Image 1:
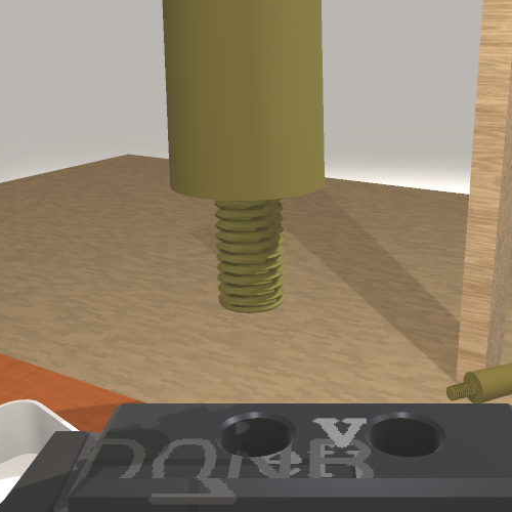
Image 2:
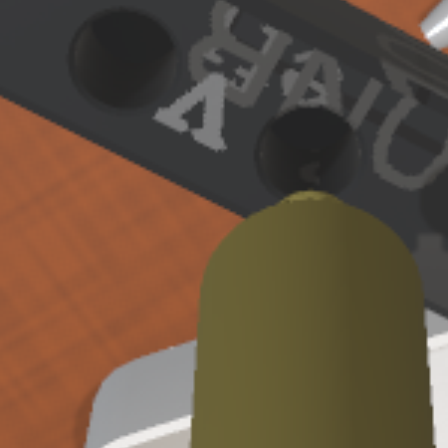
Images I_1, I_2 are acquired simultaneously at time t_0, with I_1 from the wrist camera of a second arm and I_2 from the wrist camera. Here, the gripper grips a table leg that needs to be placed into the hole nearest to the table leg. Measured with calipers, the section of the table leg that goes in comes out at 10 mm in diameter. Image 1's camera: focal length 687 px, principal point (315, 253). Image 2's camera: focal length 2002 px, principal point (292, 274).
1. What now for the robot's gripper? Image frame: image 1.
It's lined up and straight, so slide it straight in.
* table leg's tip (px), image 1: (251, 301)
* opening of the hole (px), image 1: (255, 433)
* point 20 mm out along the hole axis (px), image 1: (252, 317)
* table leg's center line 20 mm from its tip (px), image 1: (247, 169)
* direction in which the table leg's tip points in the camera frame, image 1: [0.00, 0.95, 0.30]
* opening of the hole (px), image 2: (310, 156)
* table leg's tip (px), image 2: (311, 232)
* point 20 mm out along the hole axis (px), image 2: (311, 222)
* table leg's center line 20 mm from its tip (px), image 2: (311, 312)
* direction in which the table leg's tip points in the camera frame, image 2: [0.01, -0.40, 0.91]
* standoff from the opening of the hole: 22.6 mm
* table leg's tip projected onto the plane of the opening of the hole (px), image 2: (310, 156)
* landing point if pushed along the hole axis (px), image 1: (255, 433)
